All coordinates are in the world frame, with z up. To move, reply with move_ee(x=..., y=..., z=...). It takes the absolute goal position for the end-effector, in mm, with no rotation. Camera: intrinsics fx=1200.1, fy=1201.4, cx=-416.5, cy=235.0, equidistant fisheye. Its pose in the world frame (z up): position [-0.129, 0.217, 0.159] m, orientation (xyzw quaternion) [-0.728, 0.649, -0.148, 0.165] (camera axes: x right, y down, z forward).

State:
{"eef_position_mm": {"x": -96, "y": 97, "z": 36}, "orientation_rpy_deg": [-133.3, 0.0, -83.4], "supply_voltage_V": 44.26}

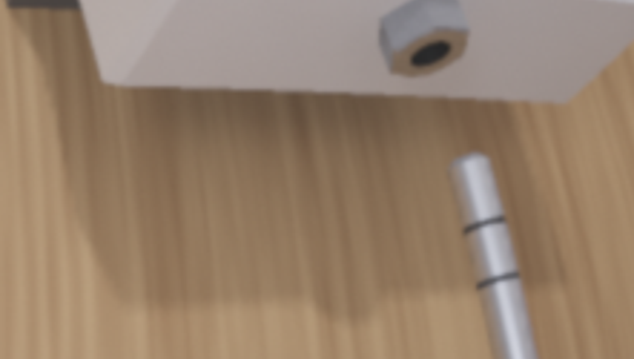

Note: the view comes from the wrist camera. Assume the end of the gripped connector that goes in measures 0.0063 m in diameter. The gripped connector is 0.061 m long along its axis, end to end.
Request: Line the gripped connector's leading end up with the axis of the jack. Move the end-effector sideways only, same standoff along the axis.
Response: move_ee(x=-96, y=96, z=36)
